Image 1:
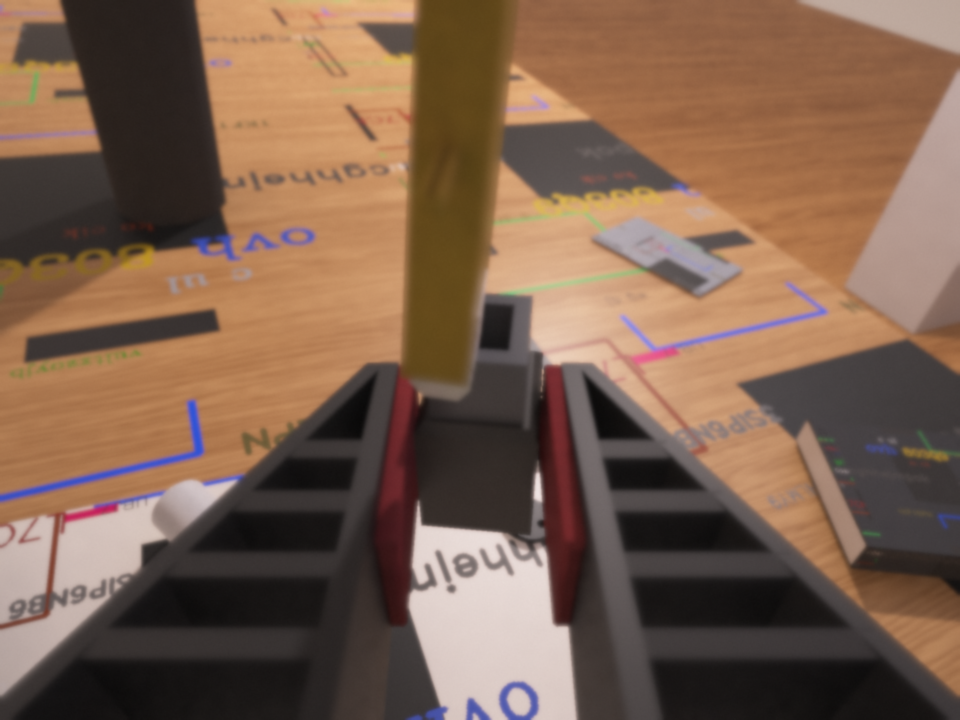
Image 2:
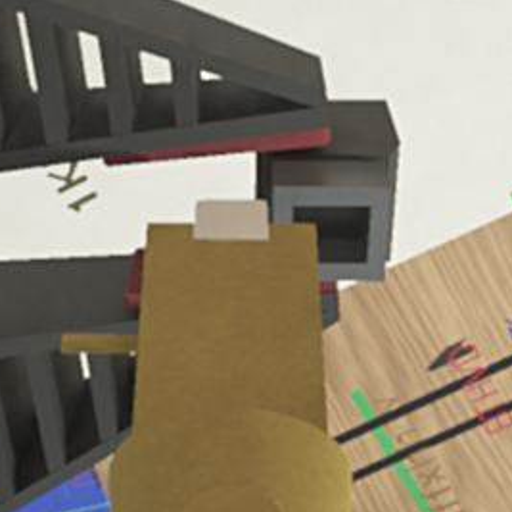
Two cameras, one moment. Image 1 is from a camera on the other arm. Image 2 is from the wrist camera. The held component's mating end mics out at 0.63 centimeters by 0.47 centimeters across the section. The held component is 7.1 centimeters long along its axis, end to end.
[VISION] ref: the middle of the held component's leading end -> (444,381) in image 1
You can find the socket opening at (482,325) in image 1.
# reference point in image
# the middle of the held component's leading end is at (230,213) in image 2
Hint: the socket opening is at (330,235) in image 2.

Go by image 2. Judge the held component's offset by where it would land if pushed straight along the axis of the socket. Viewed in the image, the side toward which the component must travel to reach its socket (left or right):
Right
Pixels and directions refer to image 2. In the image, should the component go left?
No
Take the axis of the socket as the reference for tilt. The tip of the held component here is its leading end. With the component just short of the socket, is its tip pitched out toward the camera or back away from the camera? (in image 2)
Out toward the camera
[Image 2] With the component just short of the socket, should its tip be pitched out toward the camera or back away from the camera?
Back away from the camera
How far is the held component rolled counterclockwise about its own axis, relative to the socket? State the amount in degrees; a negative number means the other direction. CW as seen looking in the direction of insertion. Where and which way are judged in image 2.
0
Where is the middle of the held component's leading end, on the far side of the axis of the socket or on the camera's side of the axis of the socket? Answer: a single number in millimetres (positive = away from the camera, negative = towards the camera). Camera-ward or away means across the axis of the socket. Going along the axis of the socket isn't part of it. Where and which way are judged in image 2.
-3.1
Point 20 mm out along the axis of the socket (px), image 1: (483,112)
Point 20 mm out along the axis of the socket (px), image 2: (344,327)
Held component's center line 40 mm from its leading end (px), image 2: (230,479)
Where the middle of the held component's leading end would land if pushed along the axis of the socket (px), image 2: (230,210)
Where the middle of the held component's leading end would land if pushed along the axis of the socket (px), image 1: (444,389)
